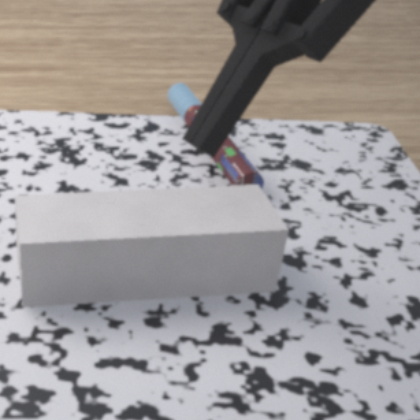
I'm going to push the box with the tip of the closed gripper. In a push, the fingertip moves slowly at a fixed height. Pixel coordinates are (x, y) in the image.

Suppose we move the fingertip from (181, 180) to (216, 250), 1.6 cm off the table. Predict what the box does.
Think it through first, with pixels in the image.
In the image, it goes mostly down.
The center of mass is at (144, 243).
The push's line passes right of the center of mass.
Pushing down, right of the center of mass, turns it clockwise.
Answer: It slides, and turns clockwise by about 25° (seen from above).
